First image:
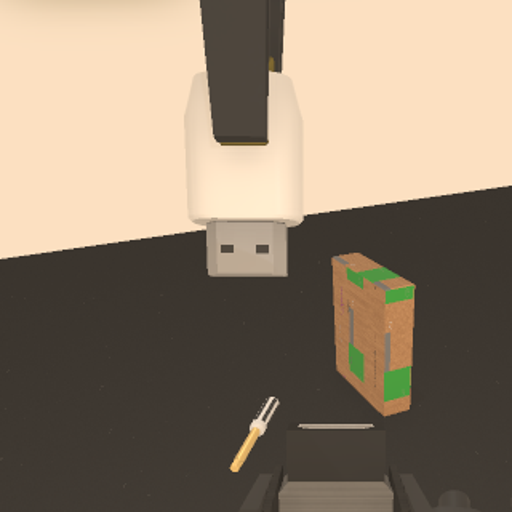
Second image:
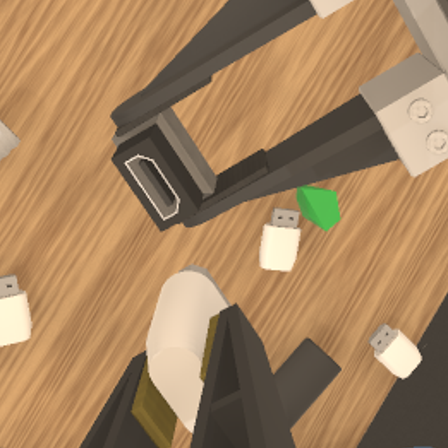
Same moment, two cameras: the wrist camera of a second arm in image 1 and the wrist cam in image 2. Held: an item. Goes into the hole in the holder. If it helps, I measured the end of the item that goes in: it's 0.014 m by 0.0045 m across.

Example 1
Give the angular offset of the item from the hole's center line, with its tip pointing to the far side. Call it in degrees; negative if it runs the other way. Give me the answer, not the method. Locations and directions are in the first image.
0
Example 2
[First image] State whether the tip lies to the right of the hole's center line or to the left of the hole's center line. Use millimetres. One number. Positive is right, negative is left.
-16.3
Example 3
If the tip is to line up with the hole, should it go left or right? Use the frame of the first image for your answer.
Right
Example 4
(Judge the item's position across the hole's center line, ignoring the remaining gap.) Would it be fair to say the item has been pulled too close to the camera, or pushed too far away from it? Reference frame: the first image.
pulled
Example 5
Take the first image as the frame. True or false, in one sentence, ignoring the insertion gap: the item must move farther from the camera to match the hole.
True, it must move farther from the camera.
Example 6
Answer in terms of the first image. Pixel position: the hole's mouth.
x=336, y=426
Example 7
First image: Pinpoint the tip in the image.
x=247, y=275
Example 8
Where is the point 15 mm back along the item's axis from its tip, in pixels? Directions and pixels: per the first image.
x=245, y=186
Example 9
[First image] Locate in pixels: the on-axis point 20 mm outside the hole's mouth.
x=336, y=324
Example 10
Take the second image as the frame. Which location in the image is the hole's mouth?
x=155, y=185
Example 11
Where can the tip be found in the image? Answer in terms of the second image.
x=210, y=294
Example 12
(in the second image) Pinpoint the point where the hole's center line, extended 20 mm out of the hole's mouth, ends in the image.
x=140, y=223
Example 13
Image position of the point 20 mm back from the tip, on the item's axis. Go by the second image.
x=199, y=352
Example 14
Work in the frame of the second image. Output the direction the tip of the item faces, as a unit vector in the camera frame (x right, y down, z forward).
[0.00, -0.32, 0.95]
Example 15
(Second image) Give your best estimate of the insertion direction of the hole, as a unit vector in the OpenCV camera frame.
[0.00, -0.33, 0.94]
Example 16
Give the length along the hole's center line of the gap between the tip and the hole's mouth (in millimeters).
28.5
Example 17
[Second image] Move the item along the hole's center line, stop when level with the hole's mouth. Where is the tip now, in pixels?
x=221, y=231
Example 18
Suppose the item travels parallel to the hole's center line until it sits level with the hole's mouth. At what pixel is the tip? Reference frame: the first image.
x=251, y=432
